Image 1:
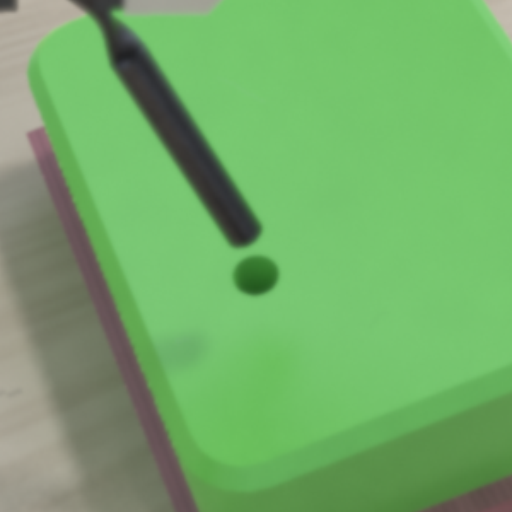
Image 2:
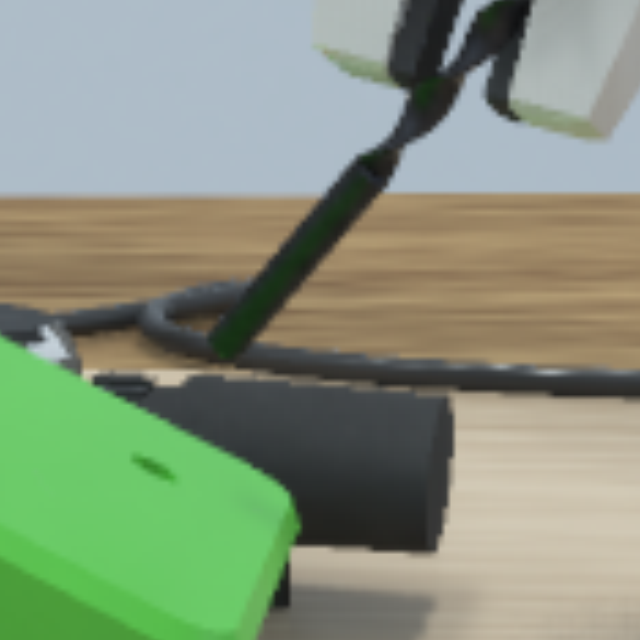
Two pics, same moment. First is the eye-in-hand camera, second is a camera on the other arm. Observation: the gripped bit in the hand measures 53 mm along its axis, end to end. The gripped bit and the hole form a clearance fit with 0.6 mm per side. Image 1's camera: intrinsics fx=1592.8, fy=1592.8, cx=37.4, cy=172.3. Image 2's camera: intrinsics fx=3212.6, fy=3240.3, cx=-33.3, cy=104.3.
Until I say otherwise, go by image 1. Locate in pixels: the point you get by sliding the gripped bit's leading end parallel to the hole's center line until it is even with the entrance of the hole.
[261, 299]

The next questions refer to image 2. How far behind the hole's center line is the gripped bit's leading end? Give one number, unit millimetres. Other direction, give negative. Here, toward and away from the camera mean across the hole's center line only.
+2.8

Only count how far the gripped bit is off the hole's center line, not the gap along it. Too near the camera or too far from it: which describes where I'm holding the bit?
Too far from it.

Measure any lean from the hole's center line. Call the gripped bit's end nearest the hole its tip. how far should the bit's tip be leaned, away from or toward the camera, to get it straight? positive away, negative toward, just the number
-22°

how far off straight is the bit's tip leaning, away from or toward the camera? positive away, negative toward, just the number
+22°

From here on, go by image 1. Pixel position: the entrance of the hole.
[255, 275]

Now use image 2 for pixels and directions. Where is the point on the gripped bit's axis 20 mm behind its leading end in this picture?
[348, 198]

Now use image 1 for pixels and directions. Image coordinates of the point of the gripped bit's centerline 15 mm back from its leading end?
[173, 125]

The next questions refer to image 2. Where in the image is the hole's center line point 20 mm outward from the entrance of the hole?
[252, 271]

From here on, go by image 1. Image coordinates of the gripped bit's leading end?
[246, 236]

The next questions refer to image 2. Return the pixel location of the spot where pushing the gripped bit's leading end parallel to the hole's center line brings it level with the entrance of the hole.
[164, 465]

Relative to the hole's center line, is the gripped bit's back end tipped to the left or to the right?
Right

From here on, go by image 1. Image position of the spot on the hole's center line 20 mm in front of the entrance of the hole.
[230, 167]

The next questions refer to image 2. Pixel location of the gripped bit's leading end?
[222, 347]

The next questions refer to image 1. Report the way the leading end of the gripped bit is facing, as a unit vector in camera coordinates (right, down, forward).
[0.51, 0.69, 0.51]

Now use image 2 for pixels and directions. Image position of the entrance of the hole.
[154, 468]
